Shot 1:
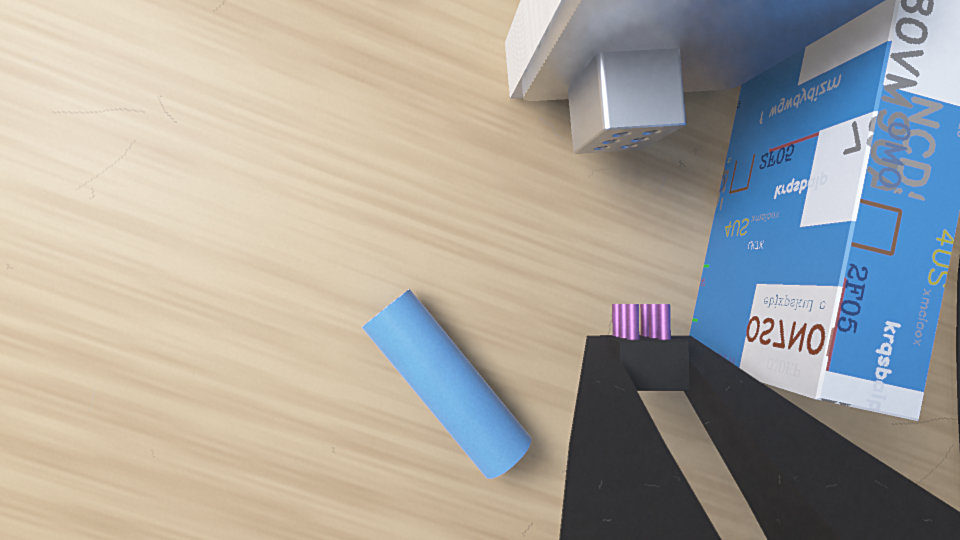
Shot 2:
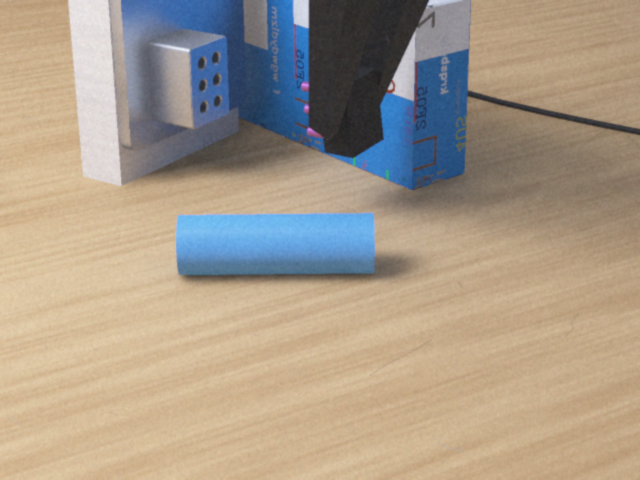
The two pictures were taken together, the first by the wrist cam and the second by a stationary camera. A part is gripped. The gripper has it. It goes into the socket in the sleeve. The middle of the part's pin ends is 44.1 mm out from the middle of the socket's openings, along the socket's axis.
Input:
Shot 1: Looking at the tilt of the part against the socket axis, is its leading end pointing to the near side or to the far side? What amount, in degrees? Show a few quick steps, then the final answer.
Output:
If it were straight, the part would be seen about 95° from end-on
It's seen about 90° from end-on
Its rear end leans 95 - 90 = 5° to the near side, so its leading end points to the far side
Answer: far side, 5°

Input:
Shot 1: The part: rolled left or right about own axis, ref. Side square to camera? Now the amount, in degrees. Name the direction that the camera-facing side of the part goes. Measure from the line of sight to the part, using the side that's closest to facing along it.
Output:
right, 15°

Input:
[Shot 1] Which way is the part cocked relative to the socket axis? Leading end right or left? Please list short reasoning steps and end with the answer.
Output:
Leading end at (639, 304)
20 mm back along its center line: (640, 379)
If it were straight, that would be at (646, 377)
The difference has a component of 5.3 px left
At about 3.86 px/mm, that's 5.3 / 3.86 = 1.4 mm
Its rear end leans asin(1.4 / 20) = 4° that way, so its leading end points right
Answer: right

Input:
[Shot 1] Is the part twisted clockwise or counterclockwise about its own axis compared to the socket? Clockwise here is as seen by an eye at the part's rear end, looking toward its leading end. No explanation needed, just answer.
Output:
counterclockwise
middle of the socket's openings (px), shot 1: (625, 140)
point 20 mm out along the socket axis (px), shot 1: (632, 214)
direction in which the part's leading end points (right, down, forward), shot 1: [0.00, -1.00, 0.06]
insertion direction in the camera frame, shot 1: [-0.09, -1.00, 0.00]
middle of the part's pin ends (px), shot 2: (314, 104)
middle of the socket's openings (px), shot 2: (210, 82)
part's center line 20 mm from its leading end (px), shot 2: (362, 113)
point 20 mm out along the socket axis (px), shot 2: (256, 92)
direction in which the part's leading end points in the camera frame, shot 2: [-0.78, -0.20, 0.60]
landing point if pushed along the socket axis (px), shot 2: (210, 83)
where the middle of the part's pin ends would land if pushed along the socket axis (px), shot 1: (625, 141)
